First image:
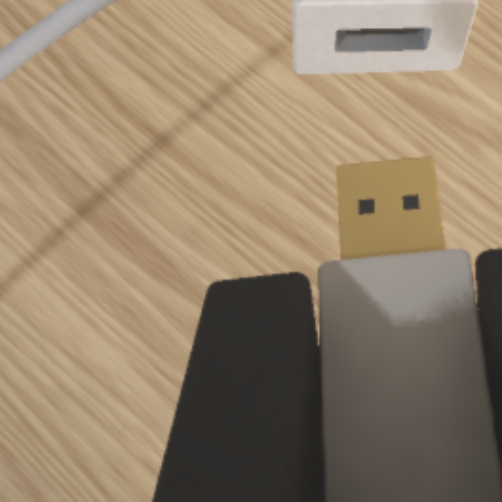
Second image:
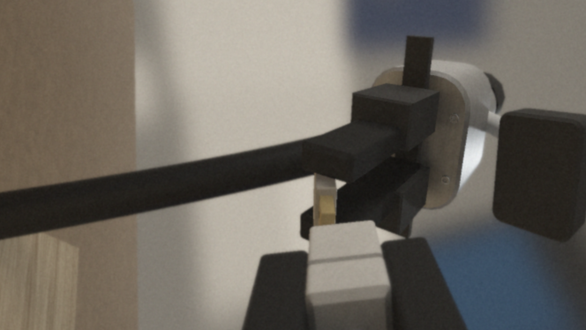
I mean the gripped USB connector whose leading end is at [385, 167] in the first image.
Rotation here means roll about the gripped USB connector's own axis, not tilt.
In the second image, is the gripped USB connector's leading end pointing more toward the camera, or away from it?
Toward
